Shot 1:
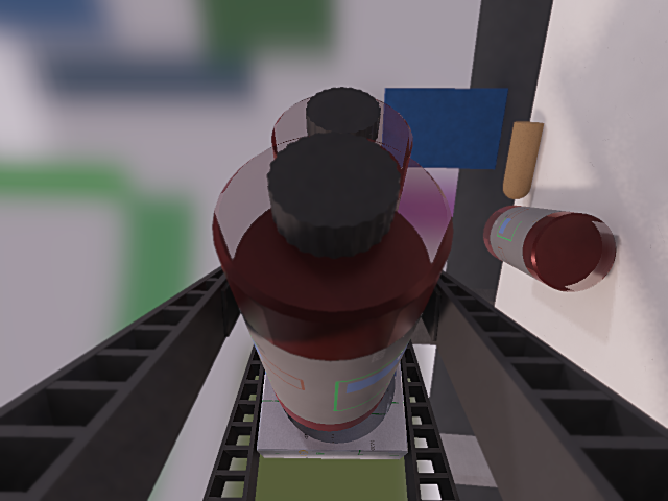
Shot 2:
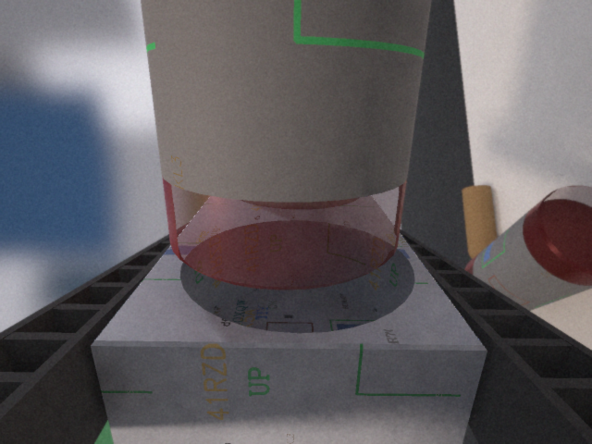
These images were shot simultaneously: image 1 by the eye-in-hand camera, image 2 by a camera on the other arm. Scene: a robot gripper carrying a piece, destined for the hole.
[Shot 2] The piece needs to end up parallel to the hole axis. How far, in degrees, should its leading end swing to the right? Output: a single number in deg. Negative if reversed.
0

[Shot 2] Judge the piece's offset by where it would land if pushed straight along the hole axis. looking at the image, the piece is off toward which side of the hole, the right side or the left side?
the left side

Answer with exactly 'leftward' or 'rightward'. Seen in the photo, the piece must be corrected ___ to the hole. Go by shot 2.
rightward

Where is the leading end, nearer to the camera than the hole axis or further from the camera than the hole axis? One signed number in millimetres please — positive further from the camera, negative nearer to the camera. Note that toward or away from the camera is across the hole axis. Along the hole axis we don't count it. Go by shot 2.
3.3

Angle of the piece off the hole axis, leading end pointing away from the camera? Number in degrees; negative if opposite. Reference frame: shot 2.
0

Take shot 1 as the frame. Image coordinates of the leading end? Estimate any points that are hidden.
x=329, y=369

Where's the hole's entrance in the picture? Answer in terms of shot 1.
x=336, y=378

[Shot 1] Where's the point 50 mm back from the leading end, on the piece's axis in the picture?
x=330, y=334

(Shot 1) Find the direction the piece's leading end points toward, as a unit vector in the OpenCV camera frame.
[-0.02, 0.57, 0.82]

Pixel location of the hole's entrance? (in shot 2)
x=297, y=259

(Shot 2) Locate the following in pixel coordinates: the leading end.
x=285, y=235

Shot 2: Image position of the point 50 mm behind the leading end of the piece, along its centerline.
x=286, y=47

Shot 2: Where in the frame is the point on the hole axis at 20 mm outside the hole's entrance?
x=299, y=194

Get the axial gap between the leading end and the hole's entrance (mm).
6.3 mm

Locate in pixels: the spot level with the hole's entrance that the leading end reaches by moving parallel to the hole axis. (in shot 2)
x=285, y=254

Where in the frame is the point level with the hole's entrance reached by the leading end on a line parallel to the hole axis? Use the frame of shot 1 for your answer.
x=329, y=372

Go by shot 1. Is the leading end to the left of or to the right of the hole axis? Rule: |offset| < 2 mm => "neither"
left

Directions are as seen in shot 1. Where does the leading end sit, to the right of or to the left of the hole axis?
left
